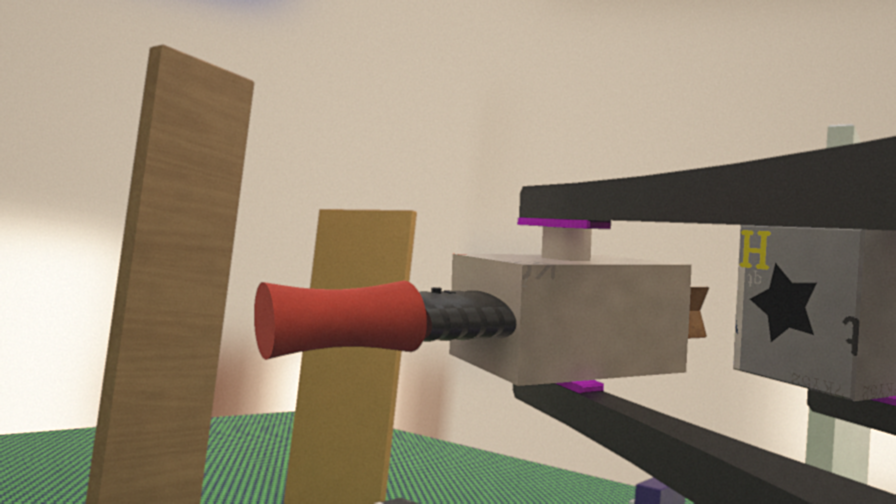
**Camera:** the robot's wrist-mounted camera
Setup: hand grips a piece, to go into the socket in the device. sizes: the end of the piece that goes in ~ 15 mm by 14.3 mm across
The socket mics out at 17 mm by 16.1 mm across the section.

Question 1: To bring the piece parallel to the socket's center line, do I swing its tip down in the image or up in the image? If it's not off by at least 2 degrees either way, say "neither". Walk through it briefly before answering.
Tip at [684, 307]
50 mm back along its center line: [442, 314]
If it were straight, that would be at [445, 316]
The difference has a component of 1.9 px up in the image
At about 6.32 px/mm, that's 1.9 / 6.32 = 0.3 mm
Its back end leans asin(0.3 / 50) = 0° that way
Answer: neither
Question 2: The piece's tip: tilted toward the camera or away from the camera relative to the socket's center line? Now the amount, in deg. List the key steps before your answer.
If it were straight, the piece would be seen about 46° from end-on
It's seen about 48° from end-on
Its back end leans 48 - 46 = 2° away from the camera, so its tip points toward the camera
Answer: Toward, 2 degrees
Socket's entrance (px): [784, 304]
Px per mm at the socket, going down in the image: 4.9
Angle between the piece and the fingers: 90 degrees
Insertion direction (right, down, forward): [0.90, 0.01, 0.44]
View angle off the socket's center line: 39 degrees
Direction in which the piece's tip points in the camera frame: [0.91, 0.01, 0.41]
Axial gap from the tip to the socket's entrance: 26.8 mm
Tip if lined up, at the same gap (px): [685, 308]
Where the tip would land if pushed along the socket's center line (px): [783, 303]
